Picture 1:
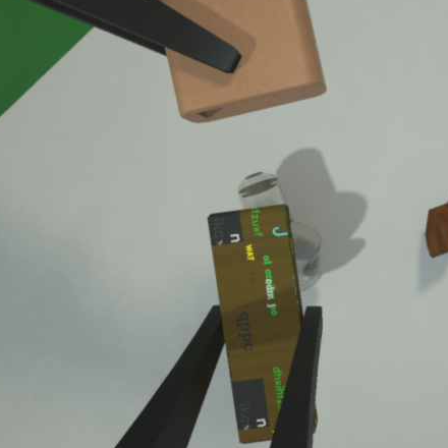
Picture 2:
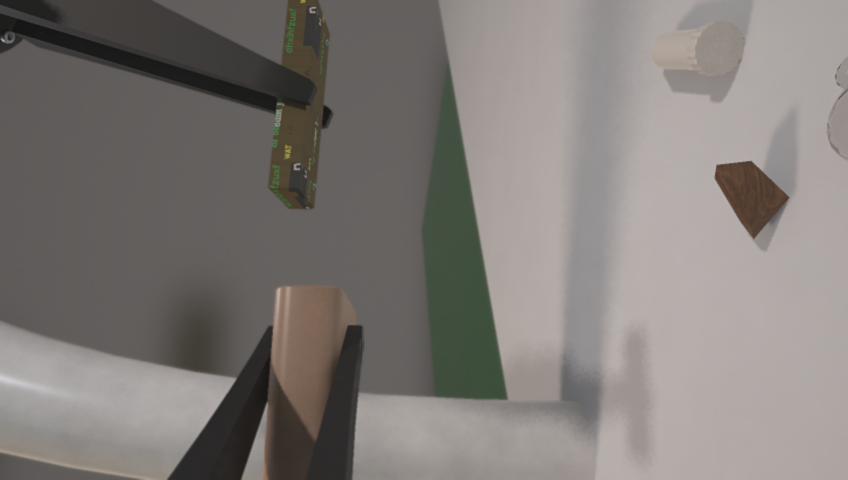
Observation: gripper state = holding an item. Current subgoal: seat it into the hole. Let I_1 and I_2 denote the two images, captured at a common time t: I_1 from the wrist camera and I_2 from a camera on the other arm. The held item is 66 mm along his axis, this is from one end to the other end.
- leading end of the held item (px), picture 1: (248, 208)
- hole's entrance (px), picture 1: (238, 107)
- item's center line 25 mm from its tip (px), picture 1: (260, 295)
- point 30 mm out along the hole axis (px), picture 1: (260, 205)
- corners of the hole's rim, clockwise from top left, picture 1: (196, 113), (271, 95), (278, 102), (207, 118)
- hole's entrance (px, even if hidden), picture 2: (314, 298)
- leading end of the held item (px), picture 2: (292, 200)
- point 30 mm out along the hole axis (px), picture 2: (319, 204)
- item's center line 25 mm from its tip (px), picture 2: (299, 126)
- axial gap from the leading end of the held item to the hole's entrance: 30.7 mm
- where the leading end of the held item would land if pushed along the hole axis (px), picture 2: (285, 296)
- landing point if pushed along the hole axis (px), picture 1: (225, 103)
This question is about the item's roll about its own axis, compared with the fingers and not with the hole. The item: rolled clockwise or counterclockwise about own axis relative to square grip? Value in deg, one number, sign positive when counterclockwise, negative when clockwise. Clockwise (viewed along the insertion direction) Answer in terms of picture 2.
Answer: -0.8
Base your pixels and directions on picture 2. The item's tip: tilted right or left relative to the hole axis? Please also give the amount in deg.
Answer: 1.6 deg left
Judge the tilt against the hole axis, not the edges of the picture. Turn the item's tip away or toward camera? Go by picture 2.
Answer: toward
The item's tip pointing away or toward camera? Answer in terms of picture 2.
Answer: away
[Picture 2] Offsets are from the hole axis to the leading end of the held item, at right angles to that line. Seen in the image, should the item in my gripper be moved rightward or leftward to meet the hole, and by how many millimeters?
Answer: Rightward, 8.5 mm
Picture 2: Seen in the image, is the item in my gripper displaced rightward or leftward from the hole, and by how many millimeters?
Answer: Leftward, 8.5 mm
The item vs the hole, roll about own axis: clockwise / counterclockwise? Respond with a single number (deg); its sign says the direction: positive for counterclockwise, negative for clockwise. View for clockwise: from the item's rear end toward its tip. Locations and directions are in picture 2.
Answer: -2.2
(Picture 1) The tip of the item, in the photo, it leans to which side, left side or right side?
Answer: right
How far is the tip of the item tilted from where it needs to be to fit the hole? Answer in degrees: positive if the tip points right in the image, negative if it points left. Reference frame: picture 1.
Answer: +4.4°
